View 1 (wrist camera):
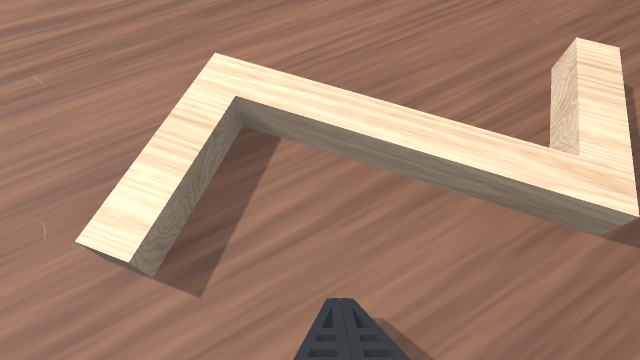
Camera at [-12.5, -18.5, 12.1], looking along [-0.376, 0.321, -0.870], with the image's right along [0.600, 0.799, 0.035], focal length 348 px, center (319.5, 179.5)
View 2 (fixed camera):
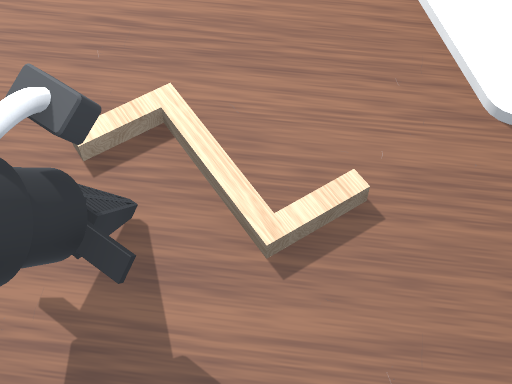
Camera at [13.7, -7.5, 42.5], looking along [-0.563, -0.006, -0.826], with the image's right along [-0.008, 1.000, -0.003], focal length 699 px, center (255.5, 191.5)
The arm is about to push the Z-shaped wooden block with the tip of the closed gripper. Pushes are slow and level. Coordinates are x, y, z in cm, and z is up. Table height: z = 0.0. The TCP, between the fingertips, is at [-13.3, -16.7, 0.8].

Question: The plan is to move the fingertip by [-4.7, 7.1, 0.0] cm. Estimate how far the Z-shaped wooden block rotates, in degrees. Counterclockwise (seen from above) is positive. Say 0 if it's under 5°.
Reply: 0

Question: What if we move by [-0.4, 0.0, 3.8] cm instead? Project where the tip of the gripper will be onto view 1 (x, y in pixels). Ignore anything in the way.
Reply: [342, 271]

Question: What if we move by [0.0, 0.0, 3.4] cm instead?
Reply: [352, 290]

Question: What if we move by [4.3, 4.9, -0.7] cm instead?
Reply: [539, 335]
